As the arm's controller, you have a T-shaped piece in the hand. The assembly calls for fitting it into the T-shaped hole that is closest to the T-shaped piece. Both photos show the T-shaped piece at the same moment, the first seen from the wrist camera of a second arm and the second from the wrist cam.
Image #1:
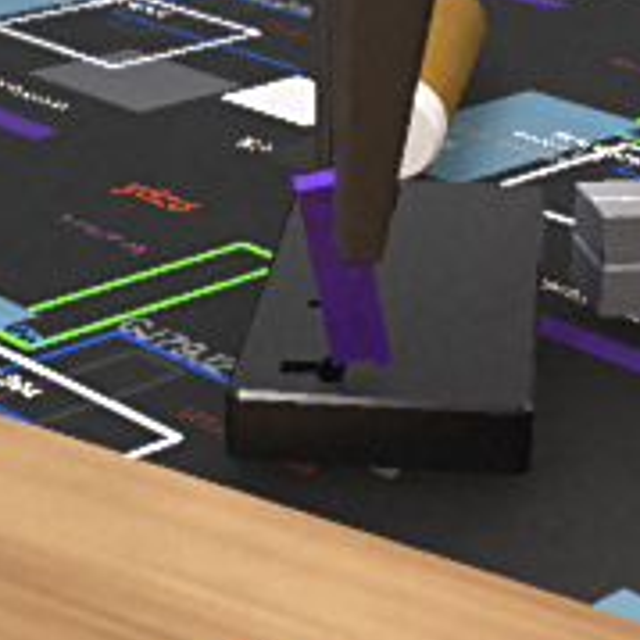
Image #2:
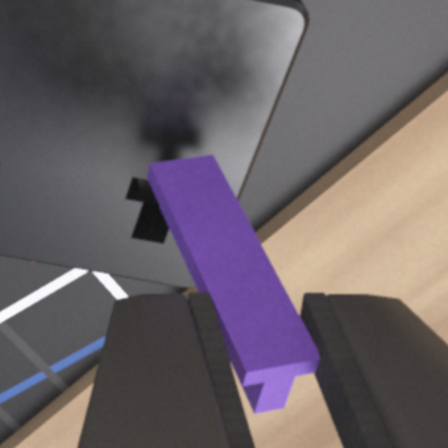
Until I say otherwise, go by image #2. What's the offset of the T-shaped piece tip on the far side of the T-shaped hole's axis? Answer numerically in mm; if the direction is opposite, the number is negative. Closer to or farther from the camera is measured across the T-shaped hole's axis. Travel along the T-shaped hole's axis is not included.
-5.7

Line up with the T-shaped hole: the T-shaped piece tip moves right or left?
left

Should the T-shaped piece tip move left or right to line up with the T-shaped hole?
left

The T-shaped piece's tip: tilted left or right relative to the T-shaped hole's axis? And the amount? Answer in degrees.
9.3 deg left

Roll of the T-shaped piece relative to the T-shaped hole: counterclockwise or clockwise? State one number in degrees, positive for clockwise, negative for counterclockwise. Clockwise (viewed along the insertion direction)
-12.0

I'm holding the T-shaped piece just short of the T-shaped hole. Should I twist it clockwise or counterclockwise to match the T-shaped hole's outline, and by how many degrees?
Clockwise, 12.0 degrees.

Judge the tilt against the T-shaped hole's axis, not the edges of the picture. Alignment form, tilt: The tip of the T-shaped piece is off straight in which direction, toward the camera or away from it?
The tip is off straight by 15.0° toward the camera.

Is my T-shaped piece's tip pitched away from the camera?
No.
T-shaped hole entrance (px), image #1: (312, 368)
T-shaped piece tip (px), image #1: (359, 353)
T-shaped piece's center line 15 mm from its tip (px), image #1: (342, 266)
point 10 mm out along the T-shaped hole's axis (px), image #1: (313, 301)
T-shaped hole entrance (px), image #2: (157, 212)
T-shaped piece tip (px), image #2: (176, 182)
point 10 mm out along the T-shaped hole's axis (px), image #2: (168, 262)
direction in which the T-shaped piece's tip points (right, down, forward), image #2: [-0.21, -0.65, 0.73]
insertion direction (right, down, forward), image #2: [0.01, -0.49, 0.87]
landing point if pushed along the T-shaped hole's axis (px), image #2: (173, 170)
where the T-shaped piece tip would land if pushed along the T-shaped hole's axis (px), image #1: (359, 371)
